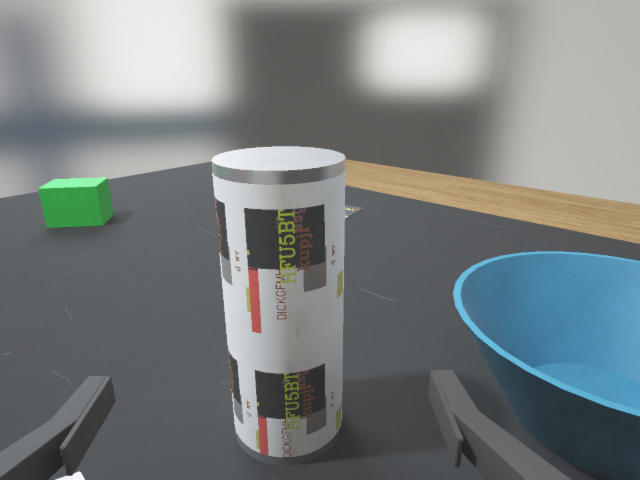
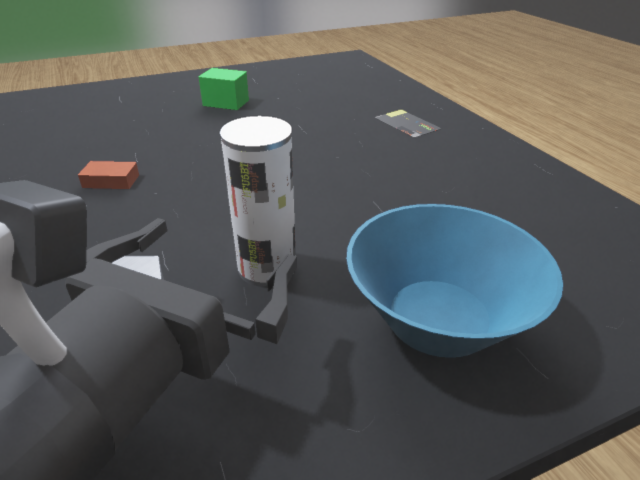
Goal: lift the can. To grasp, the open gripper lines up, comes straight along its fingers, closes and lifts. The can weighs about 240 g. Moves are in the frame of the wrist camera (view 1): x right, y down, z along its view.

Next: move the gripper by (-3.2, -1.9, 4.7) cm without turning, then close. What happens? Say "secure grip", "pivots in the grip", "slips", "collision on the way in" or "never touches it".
collision on the way in

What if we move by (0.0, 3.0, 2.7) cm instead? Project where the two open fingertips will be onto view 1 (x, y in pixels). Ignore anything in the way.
(144, 443) and (412, 438)

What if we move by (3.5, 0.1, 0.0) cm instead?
(219, 390) and (533, 384)

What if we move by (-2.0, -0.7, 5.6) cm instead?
(125, 334) and (356, 330)

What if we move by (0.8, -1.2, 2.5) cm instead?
(164, 337) and (434, 332)
